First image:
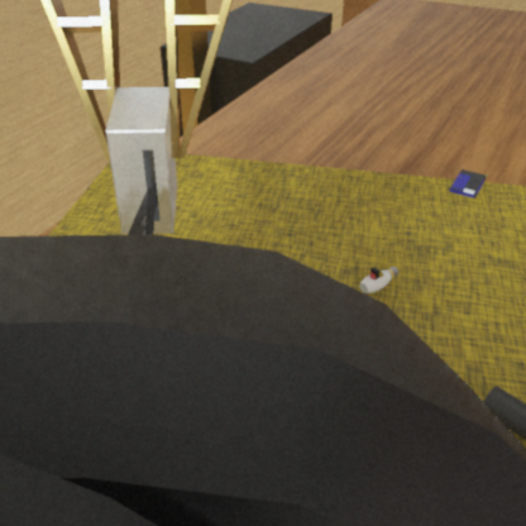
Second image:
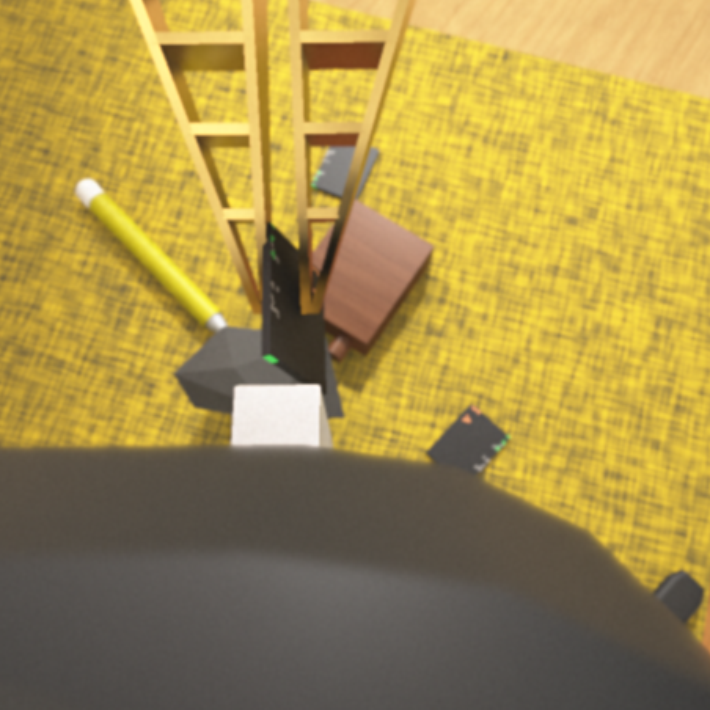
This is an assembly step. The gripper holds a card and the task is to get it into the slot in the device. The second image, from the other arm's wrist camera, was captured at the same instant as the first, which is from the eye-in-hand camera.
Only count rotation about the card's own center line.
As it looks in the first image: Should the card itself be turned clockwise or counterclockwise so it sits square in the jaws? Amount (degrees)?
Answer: counterclockwise, 24°
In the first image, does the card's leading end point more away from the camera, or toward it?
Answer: away
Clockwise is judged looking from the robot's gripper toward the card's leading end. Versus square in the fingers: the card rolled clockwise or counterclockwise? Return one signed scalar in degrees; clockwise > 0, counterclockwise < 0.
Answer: 24
